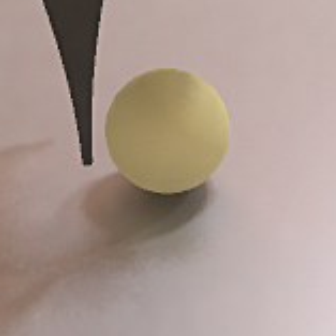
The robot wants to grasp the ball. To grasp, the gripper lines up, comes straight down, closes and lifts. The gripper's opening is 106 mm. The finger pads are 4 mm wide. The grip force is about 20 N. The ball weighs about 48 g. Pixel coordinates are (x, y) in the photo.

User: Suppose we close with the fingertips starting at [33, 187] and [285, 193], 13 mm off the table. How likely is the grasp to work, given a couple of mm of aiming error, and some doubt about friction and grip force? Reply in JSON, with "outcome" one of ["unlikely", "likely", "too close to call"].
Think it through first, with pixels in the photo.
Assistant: Way in: clear.
The fingers overlap it by 21 mm from their tips.
They only catch its edge, so the first finger pushes it aside.
Answer: {"outcome": "unlikely"}
